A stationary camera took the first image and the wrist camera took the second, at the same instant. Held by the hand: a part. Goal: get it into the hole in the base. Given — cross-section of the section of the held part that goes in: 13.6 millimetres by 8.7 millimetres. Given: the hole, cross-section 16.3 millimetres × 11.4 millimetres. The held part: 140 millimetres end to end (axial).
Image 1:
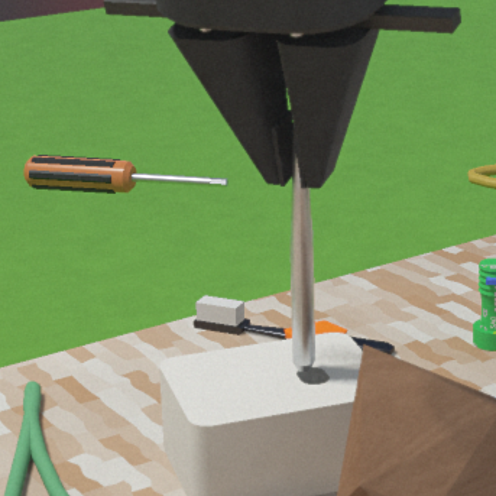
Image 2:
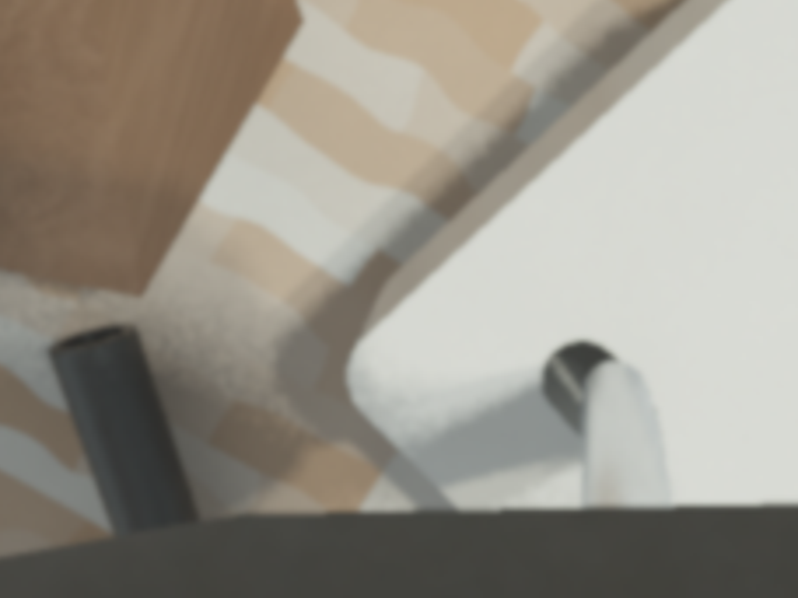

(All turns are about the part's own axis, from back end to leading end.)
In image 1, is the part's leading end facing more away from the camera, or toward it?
Away
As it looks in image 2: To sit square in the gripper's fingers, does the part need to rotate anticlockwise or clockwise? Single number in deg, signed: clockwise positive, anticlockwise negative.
21
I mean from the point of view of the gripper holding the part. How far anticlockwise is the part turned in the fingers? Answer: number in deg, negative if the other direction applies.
21
